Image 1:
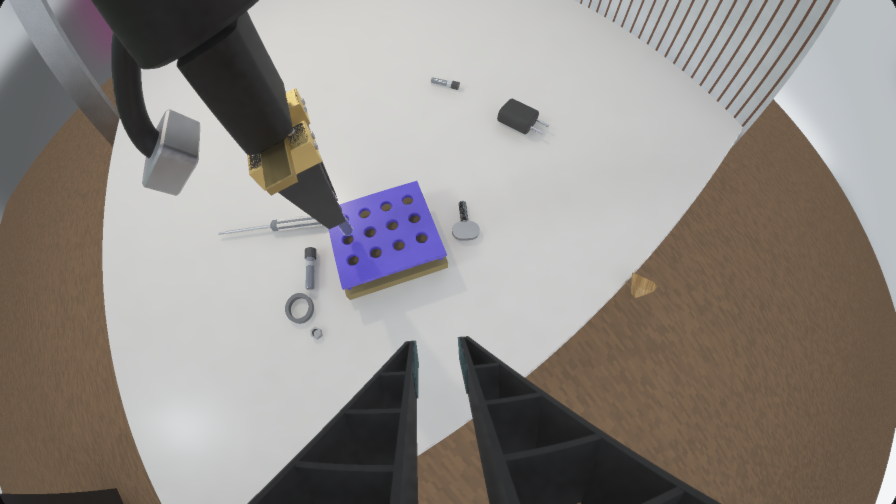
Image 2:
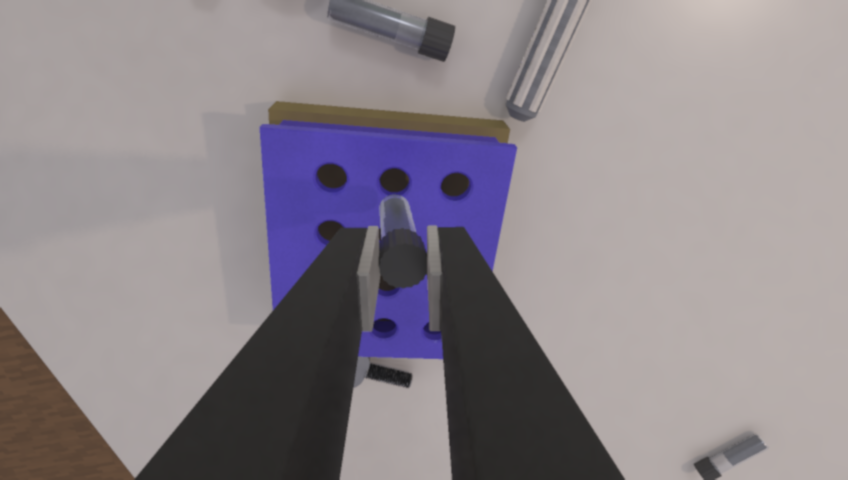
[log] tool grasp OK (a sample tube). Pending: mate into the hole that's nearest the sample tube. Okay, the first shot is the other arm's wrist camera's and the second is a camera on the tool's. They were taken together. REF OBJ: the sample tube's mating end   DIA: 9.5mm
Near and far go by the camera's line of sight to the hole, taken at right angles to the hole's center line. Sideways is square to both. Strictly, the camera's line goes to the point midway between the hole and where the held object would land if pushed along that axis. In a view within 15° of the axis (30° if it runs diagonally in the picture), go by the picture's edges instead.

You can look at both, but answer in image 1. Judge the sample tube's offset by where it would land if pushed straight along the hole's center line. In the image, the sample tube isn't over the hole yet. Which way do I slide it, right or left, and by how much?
Left, 3.8 mm
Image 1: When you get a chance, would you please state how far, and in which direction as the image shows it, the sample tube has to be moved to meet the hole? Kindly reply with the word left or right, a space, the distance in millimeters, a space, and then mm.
left 3.8 mm
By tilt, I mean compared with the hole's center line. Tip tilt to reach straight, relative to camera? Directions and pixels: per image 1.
4° away from the camera.
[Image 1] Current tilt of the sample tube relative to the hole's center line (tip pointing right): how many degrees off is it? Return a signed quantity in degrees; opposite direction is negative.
5
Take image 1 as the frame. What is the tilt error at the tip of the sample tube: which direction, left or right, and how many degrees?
Right, 5°
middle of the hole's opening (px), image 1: (347, 239)
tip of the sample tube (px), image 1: (348, 231)
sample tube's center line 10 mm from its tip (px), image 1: (344, 225)
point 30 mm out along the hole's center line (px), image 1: (338, 222)
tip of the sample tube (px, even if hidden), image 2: (394, 208)
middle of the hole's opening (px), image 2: (394, 183)
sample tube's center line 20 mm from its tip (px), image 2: (398, 232)
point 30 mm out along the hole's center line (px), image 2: (394, 225)
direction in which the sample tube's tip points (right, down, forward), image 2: [-0.12, -0.40, 0.91]
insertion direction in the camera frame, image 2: [-0.06, -0.48, 0.87]
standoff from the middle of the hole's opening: 10.8 mm
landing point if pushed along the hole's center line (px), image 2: (394, 194)
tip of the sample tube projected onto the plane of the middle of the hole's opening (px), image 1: (351, 237)
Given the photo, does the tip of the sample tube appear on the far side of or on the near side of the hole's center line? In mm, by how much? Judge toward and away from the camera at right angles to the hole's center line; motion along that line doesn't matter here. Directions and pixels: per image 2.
far side, 3.8 mm
